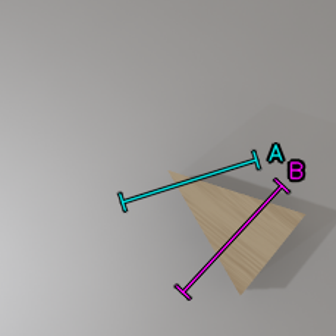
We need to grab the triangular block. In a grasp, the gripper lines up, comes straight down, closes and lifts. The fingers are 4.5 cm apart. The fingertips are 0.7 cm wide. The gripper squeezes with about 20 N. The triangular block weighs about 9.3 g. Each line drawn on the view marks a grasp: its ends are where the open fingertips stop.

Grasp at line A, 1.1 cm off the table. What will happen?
It's held firmly, and lifts cleanly.
